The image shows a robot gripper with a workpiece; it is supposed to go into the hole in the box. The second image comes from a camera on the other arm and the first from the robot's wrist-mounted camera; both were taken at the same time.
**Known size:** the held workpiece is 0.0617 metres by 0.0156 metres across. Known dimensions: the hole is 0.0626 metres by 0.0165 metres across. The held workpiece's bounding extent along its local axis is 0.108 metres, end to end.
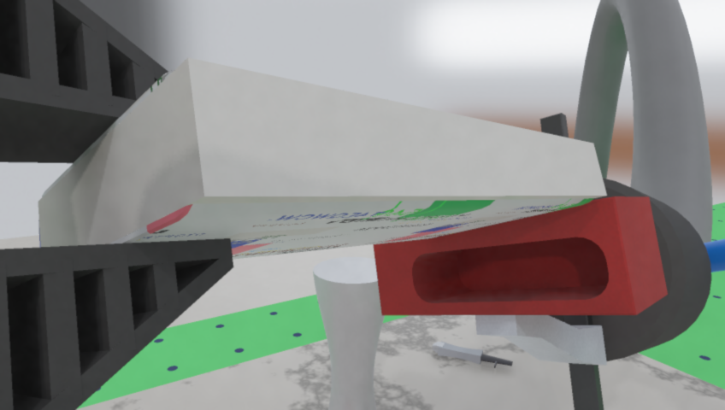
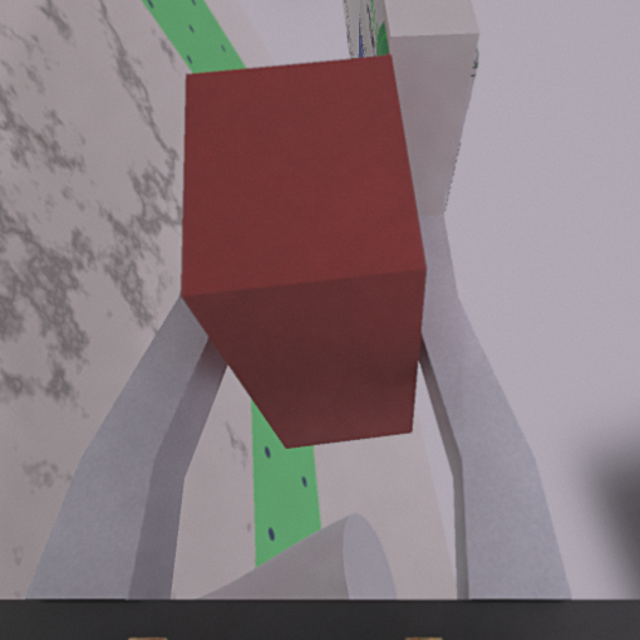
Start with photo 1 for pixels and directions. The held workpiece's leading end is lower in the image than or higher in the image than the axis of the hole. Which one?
higher
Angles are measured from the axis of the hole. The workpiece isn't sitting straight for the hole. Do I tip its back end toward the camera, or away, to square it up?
Toward
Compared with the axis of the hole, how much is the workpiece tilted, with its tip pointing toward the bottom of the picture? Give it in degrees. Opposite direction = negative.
0.0
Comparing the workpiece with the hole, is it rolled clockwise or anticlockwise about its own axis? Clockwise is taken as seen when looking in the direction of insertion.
anticlockwise
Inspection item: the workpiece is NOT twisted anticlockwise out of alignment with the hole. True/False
False
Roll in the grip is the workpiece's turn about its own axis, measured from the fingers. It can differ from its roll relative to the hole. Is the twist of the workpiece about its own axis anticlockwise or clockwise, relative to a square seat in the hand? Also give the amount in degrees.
0.0°
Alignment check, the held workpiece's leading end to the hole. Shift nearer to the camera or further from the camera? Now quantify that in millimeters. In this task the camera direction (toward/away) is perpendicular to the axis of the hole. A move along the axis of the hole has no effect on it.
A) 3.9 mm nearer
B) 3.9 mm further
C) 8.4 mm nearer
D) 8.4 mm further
B
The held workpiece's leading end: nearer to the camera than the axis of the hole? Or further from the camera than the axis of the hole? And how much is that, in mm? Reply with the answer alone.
nearer, 3.9 mm
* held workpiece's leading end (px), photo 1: [491, 197]
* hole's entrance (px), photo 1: [495, 273]
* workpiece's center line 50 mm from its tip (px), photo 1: [377, 198]
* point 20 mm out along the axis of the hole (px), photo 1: [460, 282]
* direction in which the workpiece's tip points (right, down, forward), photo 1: [0.70, 0.00, 0.71]
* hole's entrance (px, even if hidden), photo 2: [303, 200]
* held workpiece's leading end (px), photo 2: [417, 164]
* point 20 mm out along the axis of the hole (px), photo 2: [297, 119]
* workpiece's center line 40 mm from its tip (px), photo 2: [391, 19]
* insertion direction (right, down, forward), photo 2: [0.13, 0.89, -0.44]
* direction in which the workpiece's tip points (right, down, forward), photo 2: [0.13, 0.87, -0.47]
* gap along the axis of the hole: 2.9 mm
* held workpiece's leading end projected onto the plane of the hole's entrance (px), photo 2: [419, 176]
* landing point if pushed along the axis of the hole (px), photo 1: [496, 197]
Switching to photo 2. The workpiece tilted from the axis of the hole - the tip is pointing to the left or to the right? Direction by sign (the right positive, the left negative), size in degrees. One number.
0.1
